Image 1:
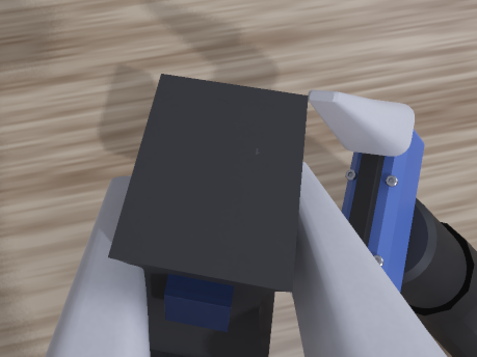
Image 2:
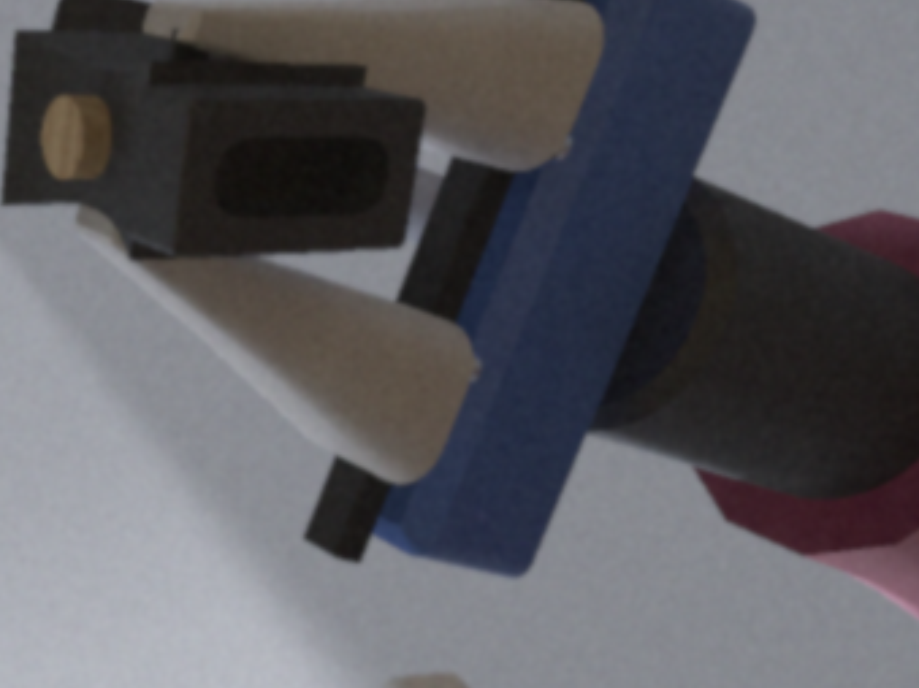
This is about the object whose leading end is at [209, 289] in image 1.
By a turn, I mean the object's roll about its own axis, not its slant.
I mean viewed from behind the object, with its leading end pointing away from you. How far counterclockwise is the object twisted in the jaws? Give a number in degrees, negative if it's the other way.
-17
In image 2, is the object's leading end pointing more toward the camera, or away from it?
toward
